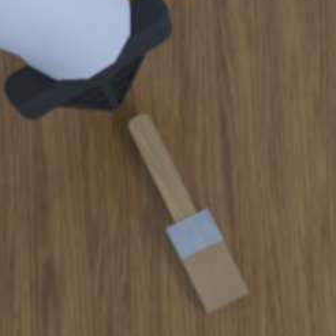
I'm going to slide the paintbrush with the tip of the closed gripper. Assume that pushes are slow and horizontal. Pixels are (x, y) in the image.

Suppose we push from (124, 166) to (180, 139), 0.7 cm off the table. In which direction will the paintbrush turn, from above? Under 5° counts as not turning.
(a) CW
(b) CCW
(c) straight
a
